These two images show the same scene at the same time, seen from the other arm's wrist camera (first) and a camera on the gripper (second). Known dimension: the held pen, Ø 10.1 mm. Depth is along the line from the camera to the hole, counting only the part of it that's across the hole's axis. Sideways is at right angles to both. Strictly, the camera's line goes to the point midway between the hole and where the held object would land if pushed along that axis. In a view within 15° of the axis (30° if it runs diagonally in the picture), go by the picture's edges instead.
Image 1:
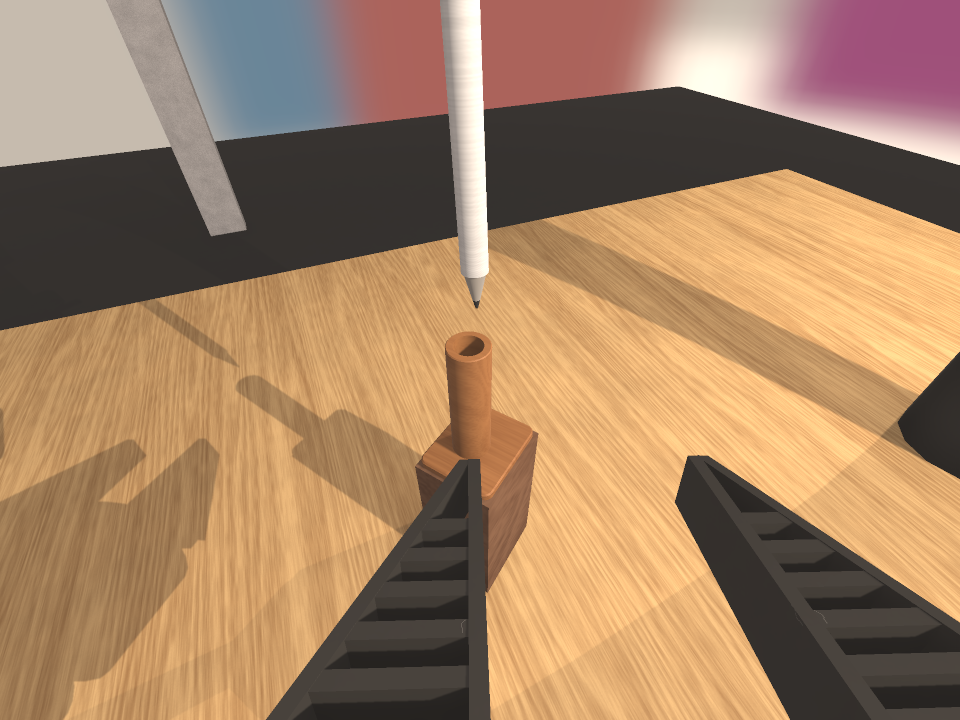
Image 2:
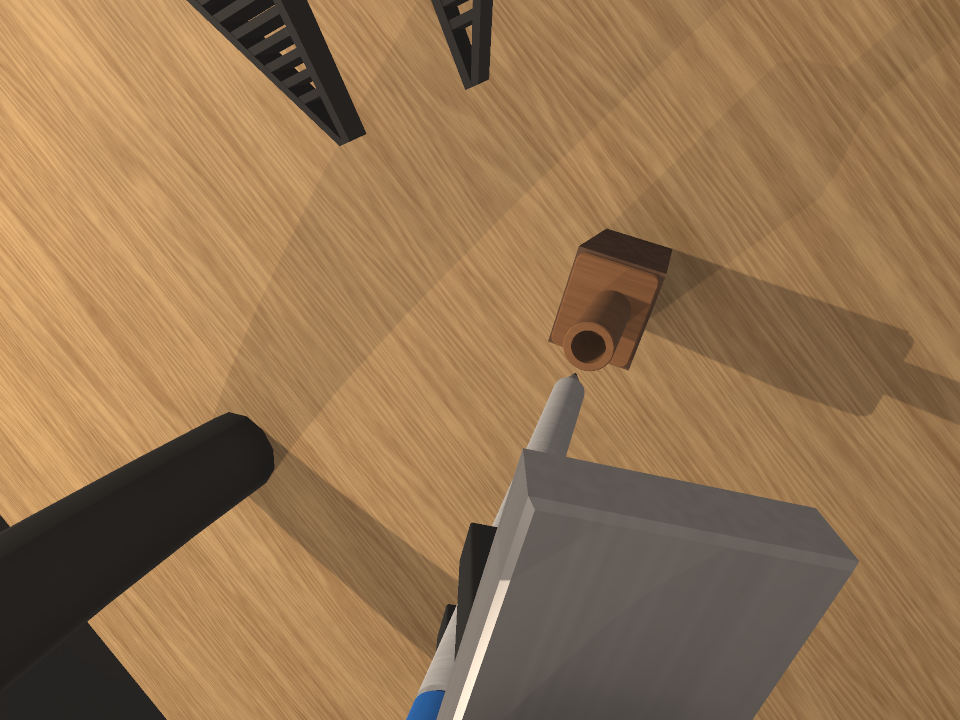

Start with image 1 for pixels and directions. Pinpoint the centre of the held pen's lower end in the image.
x=476, y=307
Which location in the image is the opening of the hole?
x=468, y=345
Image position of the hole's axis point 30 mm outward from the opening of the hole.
x=466, y=280
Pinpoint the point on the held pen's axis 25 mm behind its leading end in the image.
x=473, y=246
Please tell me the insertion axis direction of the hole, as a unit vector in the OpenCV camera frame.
[0.01, 0.74, 0.67]
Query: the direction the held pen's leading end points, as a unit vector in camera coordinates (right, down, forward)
[0.04, 0.78, 0.63]
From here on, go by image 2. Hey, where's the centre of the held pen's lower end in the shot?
x=575, y=374
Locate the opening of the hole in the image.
x=588, y=347
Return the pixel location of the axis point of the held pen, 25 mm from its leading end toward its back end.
x=564, y=403
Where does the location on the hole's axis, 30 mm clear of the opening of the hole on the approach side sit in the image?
x=572, y=372
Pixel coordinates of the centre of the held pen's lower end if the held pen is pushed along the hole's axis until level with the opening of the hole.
x=582, y=362
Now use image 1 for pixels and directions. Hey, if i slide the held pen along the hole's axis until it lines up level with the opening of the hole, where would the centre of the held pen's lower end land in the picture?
x=477, y=337
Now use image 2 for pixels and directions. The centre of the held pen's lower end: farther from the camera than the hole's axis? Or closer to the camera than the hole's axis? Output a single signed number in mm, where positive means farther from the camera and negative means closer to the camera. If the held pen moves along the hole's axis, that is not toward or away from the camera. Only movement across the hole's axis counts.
6.1
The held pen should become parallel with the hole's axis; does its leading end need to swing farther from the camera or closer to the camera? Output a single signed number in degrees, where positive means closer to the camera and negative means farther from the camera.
-1
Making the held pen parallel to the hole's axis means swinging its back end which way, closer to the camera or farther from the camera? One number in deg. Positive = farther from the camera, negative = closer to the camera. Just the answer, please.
-1
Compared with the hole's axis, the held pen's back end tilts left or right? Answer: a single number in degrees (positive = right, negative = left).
4
